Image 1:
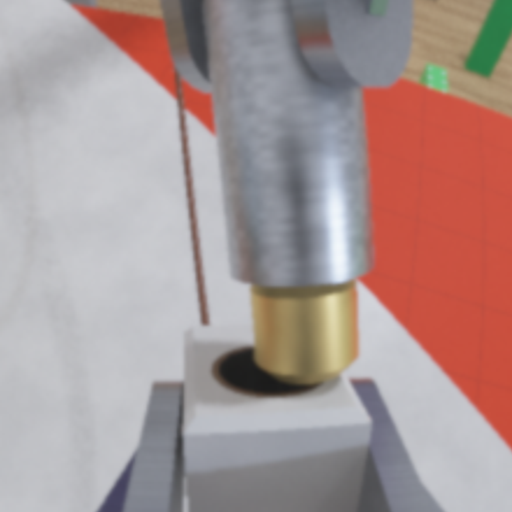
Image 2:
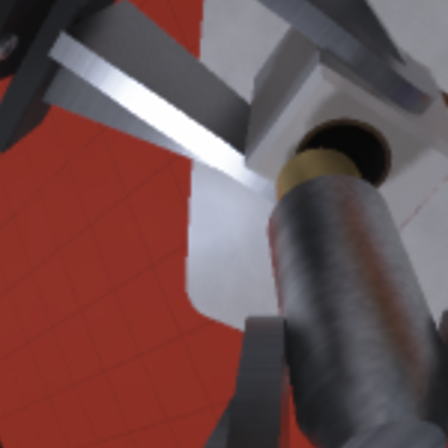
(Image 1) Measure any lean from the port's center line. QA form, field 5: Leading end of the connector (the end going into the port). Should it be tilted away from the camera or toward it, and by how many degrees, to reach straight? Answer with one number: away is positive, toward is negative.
4°

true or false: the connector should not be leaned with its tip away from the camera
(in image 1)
false

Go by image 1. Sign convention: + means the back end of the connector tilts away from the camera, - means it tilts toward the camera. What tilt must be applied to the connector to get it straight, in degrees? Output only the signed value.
-4

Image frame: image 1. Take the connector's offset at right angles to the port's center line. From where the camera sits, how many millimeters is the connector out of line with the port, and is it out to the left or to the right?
5.2 mm, to the right

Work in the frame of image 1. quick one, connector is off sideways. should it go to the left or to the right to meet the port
to the left

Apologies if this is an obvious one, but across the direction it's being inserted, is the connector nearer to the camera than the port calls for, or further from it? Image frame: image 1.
nearer

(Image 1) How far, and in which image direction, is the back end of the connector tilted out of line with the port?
5° to the left

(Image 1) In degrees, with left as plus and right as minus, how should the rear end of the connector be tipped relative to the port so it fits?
-5°

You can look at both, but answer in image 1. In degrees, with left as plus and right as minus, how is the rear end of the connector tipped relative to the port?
+5°
